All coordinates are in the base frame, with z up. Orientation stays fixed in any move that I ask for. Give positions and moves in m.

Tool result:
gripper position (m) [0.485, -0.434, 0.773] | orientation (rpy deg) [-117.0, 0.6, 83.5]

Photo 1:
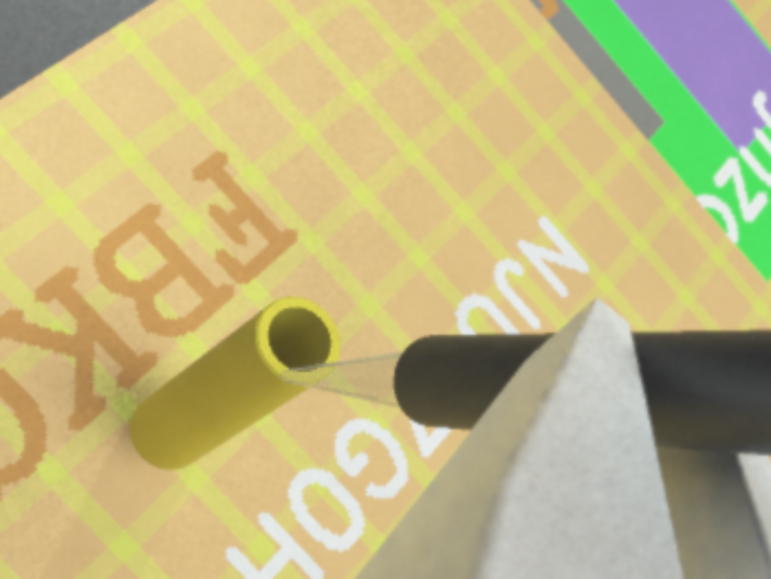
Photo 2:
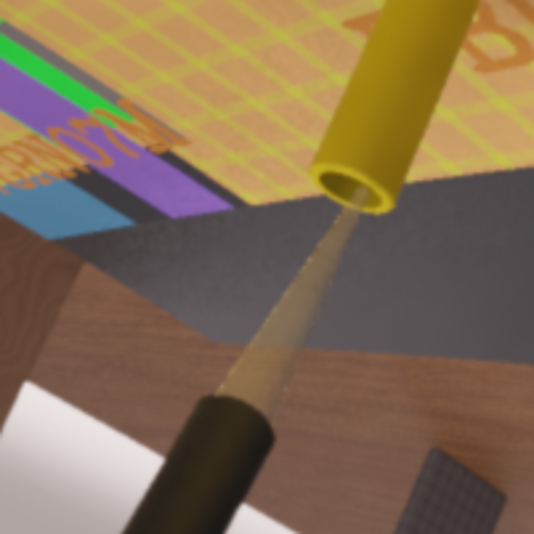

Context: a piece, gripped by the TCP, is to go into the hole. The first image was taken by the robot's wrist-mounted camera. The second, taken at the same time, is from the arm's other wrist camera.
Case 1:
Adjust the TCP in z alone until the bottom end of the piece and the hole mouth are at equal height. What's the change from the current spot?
[0.000, 0.000, -0.002]
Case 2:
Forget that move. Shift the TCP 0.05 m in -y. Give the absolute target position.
[0.485, -0.484, 0.773]
